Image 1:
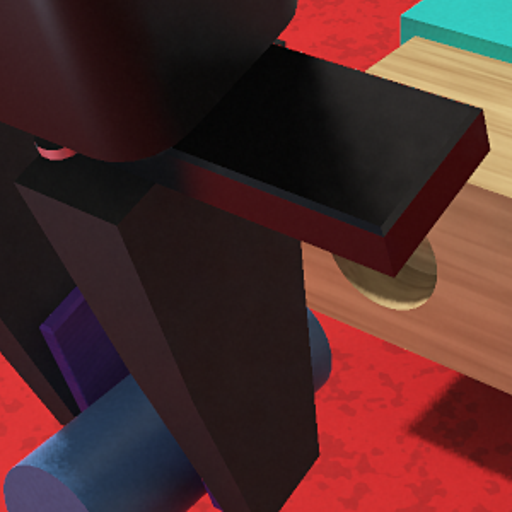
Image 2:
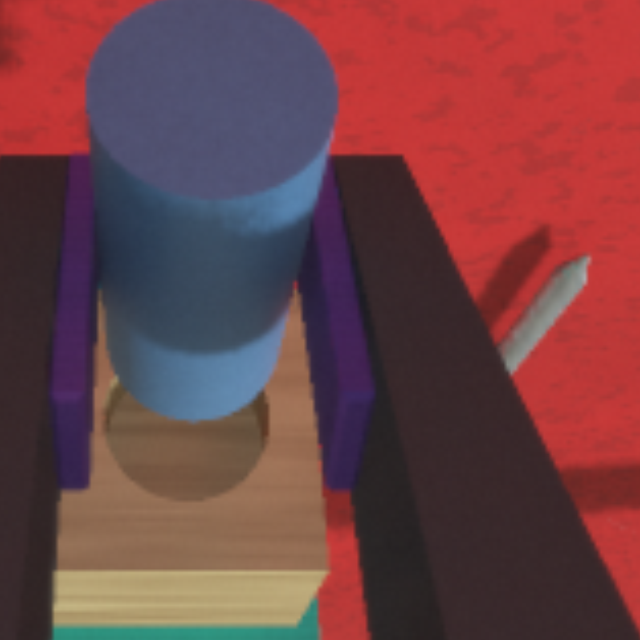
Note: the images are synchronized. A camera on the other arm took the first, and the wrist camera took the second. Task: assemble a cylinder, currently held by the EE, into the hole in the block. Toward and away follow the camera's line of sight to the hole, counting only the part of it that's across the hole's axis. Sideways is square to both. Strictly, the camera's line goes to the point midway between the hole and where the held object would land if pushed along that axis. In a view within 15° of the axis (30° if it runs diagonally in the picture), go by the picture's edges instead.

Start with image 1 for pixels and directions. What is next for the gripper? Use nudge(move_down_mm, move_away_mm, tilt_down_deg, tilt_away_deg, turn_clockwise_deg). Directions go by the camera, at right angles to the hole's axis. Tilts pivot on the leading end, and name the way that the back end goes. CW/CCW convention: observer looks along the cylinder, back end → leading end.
nudge(0.0, 0.0, 0, 0, 0)
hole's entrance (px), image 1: (380, 251)
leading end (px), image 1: (280, 336)
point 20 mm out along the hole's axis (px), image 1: (300, 319)
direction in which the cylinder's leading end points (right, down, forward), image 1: [0.61, -0.38, 0.69]
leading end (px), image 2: (192, 334)
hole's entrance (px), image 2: (186, 415)
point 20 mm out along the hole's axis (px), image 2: (191, 351)
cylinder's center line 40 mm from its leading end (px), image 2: (209, 118)
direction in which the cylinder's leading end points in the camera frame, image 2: [0.00, 0.58, 0.82]
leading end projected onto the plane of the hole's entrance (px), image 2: (186, 415)
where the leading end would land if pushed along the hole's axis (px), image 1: (380, 251)
